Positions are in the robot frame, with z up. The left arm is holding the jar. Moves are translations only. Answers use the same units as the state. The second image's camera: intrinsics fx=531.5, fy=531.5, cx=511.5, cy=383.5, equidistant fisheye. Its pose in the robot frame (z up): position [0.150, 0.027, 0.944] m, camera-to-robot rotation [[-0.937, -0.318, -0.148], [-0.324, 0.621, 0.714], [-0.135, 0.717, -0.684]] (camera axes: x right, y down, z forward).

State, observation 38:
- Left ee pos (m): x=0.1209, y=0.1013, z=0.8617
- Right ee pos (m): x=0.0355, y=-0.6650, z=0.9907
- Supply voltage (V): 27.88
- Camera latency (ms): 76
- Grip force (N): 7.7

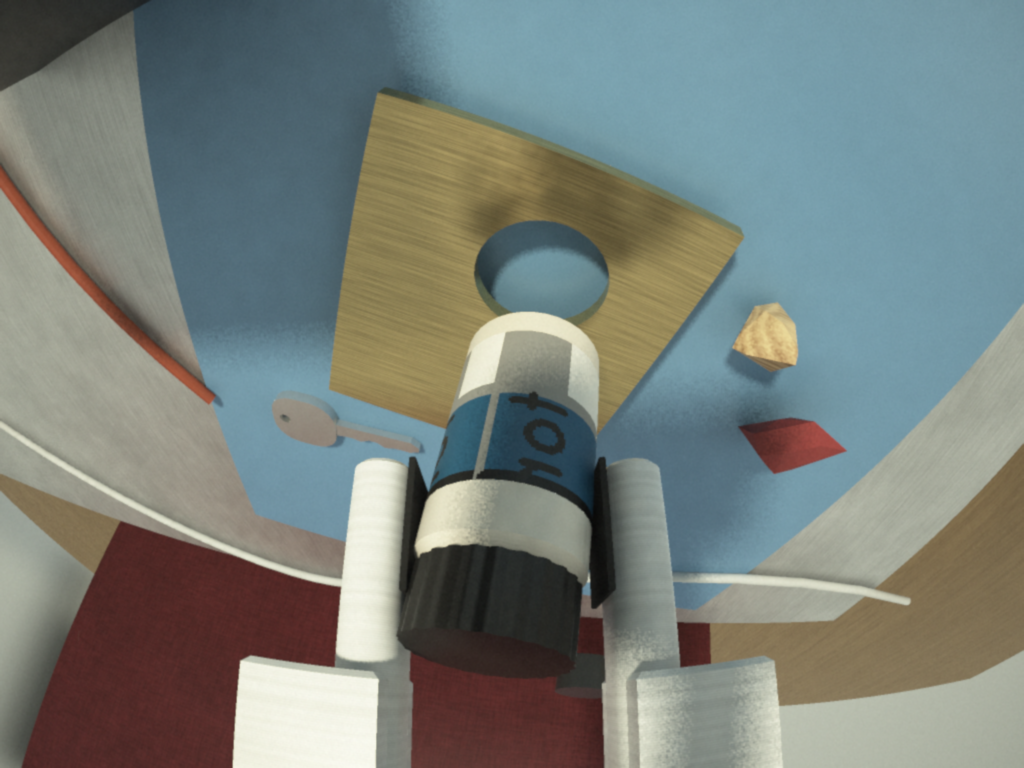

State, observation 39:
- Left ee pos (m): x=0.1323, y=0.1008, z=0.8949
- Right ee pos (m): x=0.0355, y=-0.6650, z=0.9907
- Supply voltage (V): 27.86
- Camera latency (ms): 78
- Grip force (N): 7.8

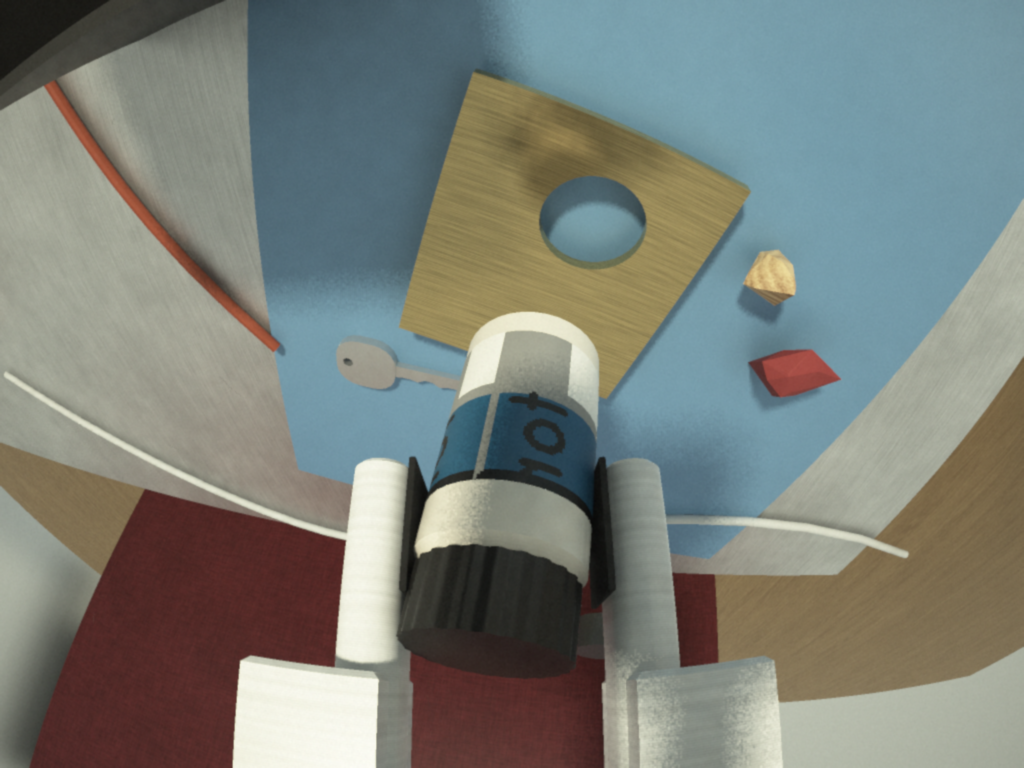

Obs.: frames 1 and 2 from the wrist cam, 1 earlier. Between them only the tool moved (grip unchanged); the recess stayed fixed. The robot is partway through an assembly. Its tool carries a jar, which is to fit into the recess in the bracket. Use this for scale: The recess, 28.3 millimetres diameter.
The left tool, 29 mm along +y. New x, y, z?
x=0.1323, y=0.1298, z=0.8949

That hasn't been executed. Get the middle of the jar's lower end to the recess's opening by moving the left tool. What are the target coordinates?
x=0.1249, y=0.0896, z=0.8513

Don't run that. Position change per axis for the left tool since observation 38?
x=0.0114, y=-0.0005, z=0.0332

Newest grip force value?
7.8 N

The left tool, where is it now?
x=0.1323, y=0.1008, z=0.8949
